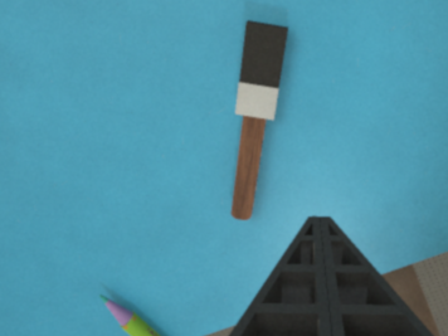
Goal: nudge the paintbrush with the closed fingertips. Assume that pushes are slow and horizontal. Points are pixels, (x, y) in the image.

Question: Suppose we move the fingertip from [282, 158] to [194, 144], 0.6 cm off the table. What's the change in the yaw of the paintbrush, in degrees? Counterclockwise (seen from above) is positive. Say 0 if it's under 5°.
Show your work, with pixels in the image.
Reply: In the image, it goes mostly left.
The center of mass is at [254, 118].
The push's line passes below the center of mass.
Pushing left, below the center of mass, turns it clockwise.
Answer: -41
